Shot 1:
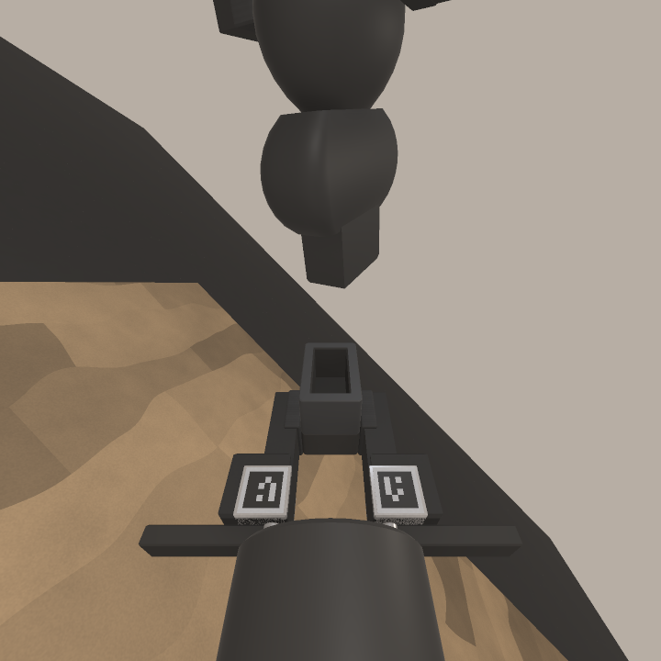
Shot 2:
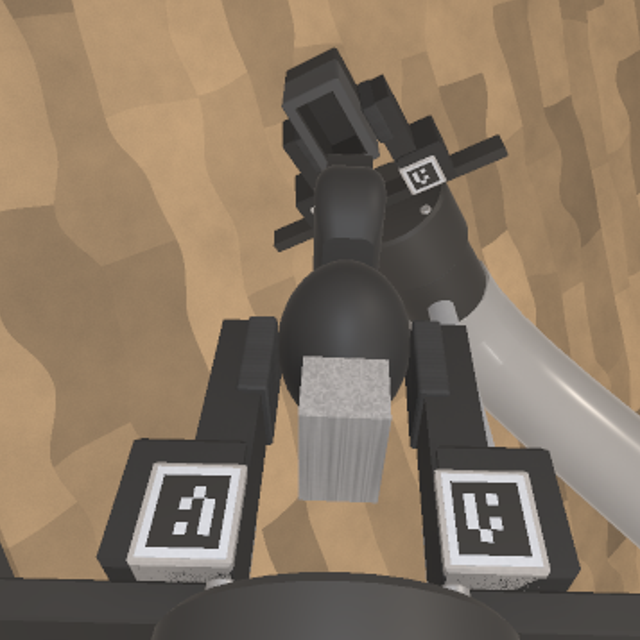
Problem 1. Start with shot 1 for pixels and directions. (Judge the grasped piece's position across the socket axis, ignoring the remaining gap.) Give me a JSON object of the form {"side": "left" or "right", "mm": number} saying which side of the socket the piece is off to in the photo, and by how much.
{"side": "right", "mm": 5.4}

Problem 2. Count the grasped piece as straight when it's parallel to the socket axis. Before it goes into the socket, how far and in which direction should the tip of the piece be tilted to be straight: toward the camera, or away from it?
2.1° toward the camera

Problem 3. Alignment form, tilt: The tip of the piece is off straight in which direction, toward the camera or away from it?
The tip is off straight by 2.1° away from the camera.

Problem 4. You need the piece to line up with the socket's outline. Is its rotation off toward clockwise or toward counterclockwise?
It's off toward clockwise.

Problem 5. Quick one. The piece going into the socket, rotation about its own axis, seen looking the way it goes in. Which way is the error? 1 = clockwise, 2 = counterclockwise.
1

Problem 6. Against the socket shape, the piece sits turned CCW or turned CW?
CW

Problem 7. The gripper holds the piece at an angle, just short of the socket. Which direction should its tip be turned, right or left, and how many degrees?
Left, 4.2 degrees

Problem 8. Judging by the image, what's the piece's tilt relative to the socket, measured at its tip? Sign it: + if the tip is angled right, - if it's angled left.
4.2°
